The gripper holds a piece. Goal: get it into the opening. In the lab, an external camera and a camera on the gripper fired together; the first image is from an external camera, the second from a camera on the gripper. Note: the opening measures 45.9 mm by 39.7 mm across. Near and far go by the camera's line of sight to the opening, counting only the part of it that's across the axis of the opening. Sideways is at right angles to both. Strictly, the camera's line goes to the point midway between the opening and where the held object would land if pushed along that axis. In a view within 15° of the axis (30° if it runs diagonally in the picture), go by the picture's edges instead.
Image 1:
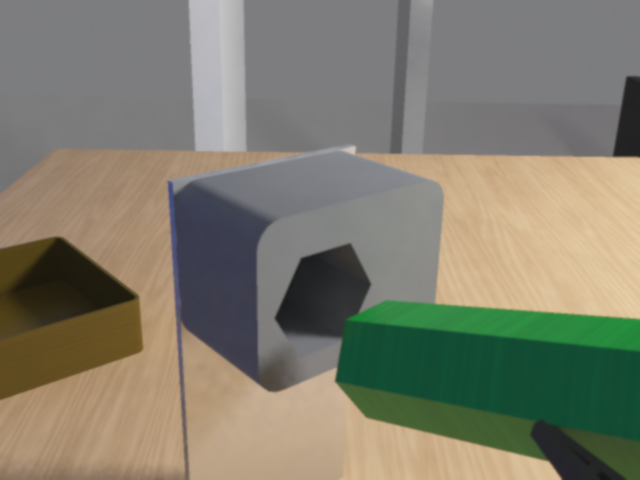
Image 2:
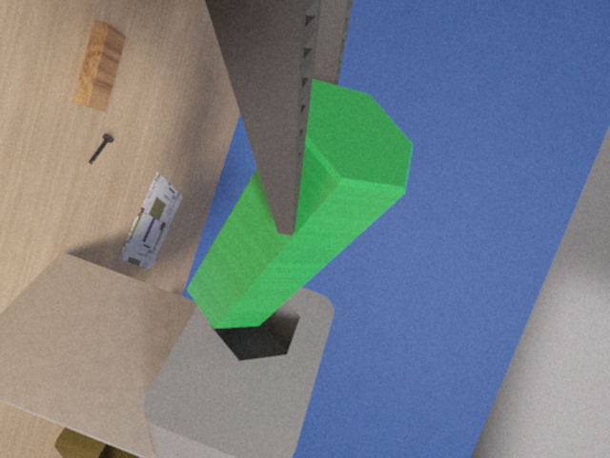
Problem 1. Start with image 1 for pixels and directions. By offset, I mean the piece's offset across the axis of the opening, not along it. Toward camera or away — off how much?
11.5 mm away from the camera.

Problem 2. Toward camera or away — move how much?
11.5 mm toward the camera.

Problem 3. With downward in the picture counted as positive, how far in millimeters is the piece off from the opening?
+9.0 mm

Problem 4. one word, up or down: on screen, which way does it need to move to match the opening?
up

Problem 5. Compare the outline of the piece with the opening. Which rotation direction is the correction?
Clockwise

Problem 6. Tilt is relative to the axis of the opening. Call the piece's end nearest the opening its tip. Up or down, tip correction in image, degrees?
Up 16°

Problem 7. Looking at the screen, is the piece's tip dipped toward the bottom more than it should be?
Yes

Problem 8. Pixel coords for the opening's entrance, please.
[325, 300]

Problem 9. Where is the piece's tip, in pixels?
[373, 357]

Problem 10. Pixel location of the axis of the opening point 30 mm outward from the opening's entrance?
[382, 332]

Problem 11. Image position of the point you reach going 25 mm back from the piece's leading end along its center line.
[428, 366]

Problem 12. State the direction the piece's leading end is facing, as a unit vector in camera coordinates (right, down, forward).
[-0.67, 0.01, 0.74]

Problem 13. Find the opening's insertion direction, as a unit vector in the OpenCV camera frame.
[-0.63, -0.30, 0.71]

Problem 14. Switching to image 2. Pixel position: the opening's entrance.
[257, 321]

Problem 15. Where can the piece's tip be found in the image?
[231, 290]

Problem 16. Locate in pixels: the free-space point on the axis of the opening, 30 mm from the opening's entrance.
[264, 286]

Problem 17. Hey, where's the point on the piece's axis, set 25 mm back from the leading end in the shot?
[249, 266]

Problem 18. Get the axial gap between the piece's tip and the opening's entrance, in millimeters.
23.1

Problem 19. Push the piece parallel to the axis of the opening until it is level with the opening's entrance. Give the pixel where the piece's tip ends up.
[228, 316]

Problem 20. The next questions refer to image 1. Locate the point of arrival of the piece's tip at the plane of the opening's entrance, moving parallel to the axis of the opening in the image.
[331, 332]
